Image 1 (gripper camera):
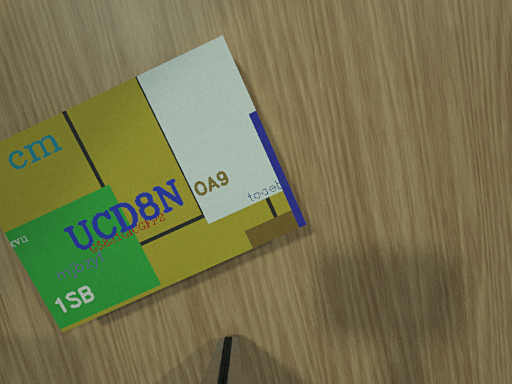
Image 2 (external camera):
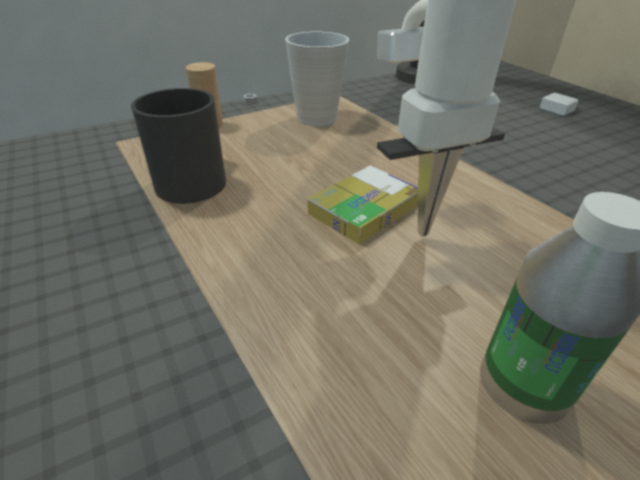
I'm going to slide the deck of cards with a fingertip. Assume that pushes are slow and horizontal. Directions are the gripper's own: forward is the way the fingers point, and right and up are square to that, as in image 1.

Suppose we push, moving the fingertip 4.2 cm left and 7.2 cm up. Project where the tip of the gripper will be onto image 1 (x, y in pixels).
(113, 169)

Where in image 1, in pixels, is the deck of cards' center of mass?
(146, 189)

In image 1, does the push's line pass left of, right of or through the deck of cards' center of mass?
Left of it

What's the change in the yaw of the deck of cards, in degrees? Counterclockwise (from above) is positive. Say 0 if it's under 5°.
-27
